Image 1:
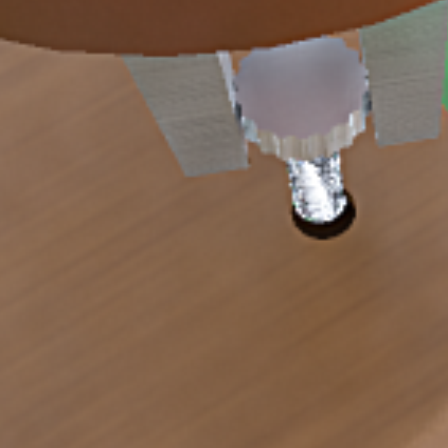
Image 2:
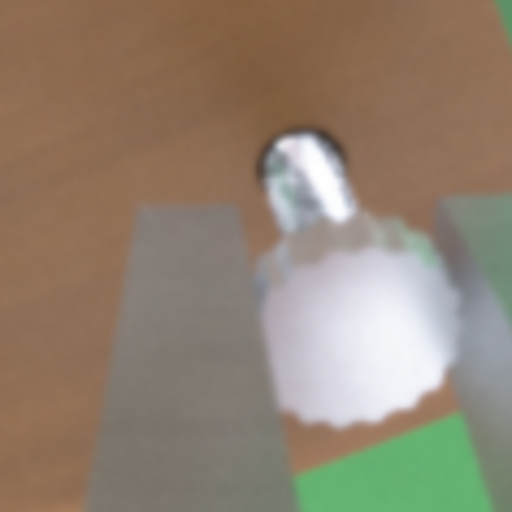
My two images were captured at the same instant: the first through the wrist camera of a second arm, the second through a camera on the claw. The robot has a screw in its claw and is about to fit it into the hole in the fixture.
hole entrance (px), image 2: [301, 167]
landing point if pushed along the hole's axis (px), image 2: [298, 160]
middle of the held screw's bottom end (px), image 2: [300, 166]
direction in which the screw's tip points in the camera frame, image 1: [-0.03, 0.50, 0.86]
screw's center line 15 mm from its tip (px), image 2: [333, 267]
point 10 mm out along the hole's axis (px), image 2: [319, 237]
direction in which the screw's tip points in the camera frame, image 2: [-0.04, -0.42, 0.91]
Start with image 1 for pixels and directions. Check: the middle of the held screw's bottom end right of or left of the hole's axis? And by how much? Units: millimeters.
0.3 mm left
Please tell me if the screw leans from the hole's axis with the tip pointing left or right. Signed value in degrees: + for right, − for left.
-1
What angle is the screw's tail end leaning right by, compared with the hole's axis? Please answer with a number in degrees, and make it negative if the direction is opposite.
1
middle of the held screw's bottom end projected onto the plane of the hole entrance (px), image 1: [320, 206]
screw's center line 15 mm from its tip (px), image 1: [308, 129]
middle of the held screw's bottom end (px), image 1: [319, 201]
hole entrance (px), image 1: [323, 211]
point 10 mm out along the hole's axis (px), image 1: [315, 169]
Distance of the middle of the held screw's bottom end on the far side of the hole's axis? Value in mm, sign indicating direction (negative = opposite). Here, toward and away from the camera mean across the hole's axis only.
0.7
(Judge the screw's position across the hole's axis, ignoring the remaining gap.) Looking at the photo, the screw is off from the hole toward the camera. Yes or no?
No
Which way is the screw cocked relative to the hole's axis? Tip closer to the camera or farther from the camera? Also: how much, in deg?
3° closer
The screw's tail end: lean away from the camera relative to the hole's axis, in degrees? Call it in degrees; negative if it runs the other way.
3
